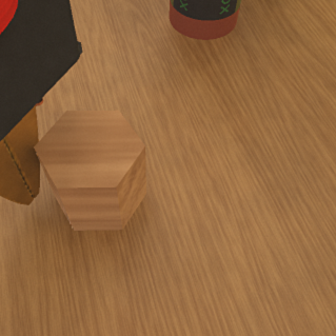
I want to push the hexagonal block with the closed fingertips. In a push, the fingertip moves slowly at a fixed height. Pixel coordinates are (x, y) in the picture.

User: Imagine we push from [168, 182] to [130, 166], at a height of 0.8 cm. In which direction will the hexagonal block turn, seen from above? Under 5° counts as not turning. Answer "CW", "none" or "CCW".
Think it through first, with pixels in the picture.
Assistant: In the picture, it goes mostly left.
The center of mass is at [95, 172]. Projected to the push's height, it's at [98, 186].
The push's line passes above the center of mass.
Pushing left, above the center of mass, turns it counterclockwise.
Answer: CCW
